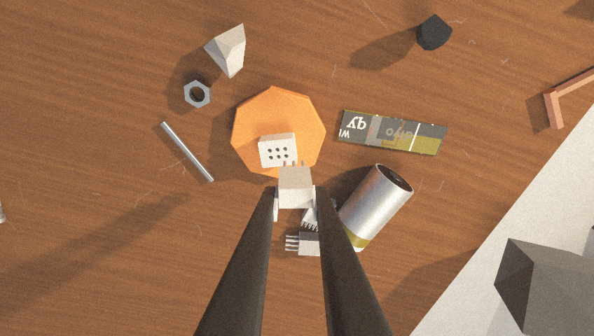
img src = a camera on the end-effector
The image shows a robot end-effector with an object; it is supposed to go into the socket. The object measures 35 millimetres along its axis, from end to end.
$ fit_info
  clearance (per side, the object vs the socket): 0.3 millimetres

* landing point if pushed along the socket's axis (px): (294, 149)
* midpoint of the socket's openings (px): (277, 153)
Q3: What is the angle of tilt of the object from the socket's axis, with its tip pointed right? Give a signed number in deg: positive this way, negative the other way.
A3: -2
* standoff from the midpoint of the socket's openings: 24.3 mm
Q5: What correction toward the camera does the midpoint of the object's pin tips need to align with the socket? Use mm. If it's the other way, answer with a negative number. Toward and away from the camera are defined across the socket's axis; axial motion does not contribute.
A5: -3.9
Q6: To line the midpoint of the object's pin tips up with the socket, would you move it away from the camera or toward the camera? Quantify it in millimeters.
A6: away, 3.9 mm
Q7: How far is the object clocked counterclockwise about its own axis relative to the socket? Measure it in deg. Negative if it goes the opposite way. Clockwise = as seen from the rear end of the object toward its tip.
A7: -7
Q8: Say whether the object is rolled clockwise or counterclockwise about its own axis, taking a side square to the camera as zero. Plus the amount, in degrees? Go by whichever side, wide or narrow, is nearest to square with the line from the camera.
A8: clockwise, 2°
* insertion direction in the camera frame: [0.00, -0.45, 0.90]
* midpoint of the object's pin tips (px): (293, 165)
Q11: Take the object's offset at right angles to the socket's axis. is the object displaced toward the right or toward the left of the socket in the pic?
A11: toward the right
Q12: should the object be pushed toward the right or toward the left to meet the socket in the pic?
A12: toward the left
